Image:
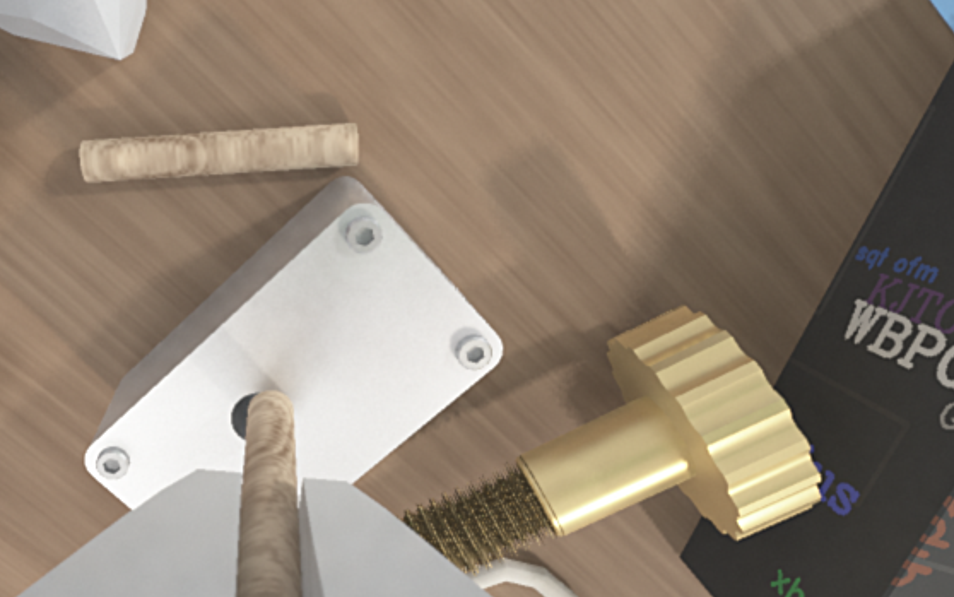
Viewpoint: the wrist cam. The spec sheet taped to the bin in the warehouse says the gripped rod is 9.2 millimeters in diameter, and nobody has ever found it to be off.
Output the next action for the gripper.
Move the gripped rod 2.5 mm left and 1.7 mm away from the camera. Then slide it straight in.
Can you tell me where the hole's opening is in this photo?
(258, 418)
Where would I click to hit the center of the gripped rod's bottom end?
(271, 411)
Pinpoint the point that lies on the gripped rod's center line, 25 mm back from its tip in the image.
(269, 476)
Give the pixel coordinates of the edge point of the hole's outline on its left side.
(230, 418)
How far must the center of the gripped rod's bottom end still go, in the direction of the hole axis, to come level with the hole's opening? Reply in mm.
0.2 mm
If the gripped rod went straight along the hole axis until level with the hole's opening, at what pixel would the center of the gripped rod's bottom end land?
(271, 411)
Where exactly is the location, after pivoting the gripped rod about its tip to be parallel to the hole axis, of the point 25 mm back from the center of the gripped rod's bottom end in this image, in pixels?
(271, 476)
